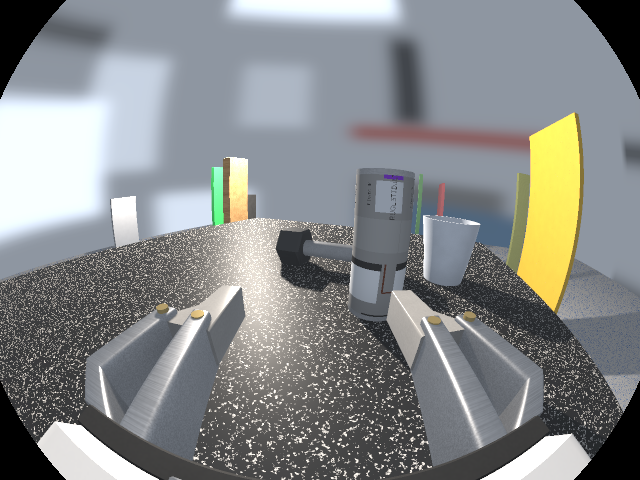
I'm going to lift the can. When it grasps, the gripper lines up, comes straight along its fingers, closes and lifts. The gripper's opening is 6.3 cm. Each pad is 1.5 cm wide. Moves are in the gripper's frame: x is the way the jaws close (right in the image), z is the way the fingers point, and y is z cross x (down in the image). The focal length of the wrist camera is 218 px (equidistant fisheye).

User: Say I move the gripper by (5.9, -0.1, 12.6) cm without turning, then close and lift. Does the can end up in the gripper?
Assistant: Yes.

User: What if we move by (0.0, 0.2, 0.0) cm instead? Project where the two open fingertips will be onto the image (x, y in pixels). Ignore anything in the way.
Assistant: (245, 307) and (389, 311)

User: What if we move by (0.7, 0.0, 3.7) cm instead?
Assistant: (274, 272) and (381, 274)

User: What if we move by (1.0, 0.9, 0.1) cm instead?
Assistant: (268, 321) and (406, 321)

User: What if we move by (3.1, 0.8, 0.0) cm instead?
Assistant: (315, 323) and (443, 317)
